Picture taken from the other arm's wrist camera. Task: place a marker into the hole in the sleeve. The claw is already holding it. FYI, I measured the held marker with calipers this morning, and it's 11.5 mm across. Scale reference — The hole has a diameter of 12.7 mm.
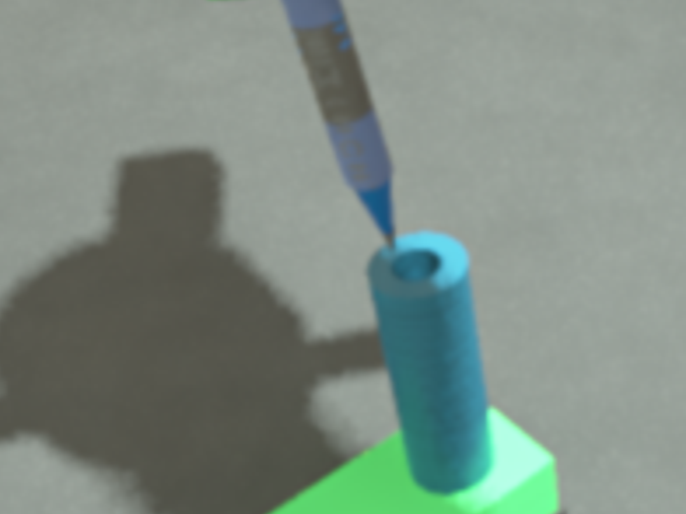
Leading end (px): (393, 247)
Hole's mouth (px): (416, 264)
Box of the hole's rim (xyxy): [390, 247, 443, 281]
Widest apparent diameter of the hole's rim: 53 px
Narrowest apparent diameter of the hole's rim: 33 px
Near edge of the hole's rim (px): (420, 281)
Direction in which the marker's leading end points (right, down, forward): [0.17, 0.76, 0.62]
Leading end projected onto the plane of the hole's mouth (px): (397, 269)
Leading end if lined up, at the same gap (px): (413, 243)
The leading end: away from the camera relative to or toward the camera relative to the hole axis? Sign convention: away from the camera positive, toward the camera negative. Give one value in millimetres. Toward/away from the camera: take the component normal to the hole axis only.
0
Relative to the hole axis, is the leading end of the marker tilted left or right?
Right
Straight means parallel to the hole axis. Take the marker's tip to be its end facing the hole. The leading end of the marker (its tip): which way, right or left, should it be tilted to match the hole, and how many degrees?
Left, 6°
